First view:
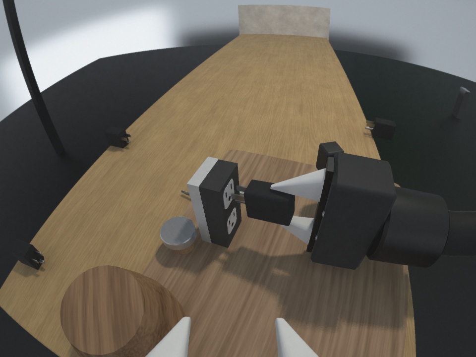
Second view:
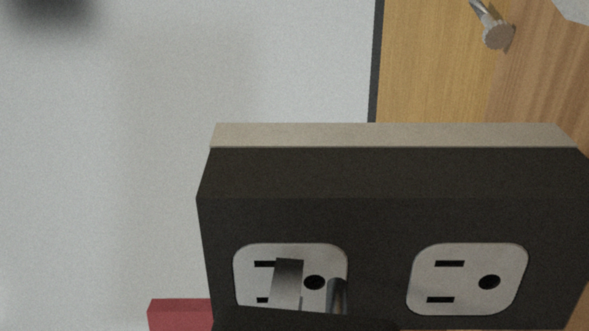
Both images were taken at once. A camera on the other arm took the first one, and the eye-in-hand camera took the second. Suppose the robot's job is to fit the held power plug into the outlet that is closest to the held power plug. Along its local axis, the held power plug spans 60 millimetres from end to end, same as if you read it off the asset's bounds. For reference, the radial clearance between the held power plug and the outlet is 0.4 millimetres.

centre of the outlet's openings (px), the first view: [229, 194]
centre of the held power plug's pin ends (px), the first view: [234, 195]
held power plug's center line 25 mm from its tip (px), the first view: [257, 200]
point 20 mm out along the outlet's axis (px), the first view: [247, 198]
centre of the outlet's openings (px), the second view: [290, 282]
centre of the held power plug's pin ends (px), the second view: [312, 280]
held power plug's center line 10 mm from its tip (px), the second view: [308, 316]
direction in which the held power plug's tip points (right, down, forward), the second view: [0.10, -0.57, 0.81]
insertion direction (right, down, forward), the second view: [-0.01, -0.54, 0.84]
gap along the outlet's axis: 3.8 mm
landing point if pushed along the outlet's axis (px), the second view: [311, 268]
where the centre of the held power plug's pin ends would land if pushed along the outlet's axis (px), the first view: [231, 194]
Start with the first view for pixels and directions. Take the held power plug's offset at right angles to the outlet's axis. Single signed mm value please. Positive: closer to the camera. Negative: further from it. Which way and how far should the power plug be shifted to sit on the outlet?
7.0
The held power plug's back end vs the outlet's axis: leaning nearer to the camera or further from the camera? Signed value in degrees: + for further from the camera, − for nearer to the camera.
-6
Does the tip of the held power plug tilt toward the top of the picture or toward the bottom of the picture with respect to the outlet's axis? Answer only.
down
